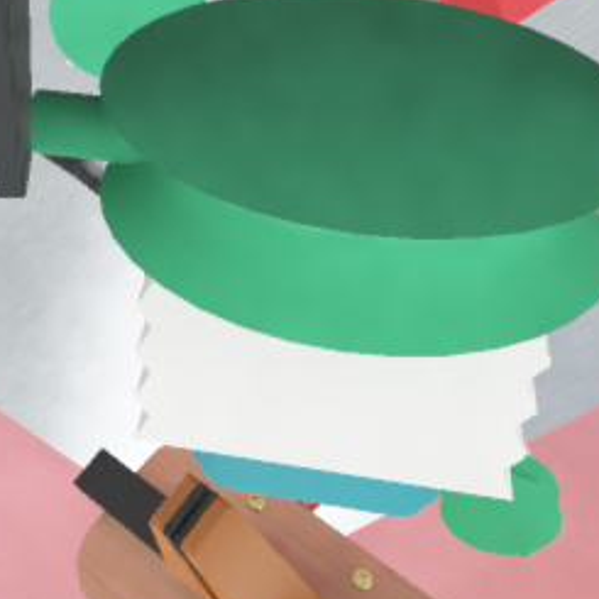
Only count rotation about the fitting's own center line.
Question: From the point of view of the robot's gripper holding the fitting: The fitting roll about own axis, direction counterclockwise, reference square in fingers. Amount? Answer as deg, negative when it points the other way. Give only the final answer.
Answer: -12
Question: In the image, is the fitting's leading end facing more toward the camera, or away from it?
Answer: Away
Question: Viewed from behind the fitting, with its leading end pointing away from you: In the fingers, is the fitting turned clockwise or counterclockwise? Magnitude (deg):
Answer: Clockwise, 12°
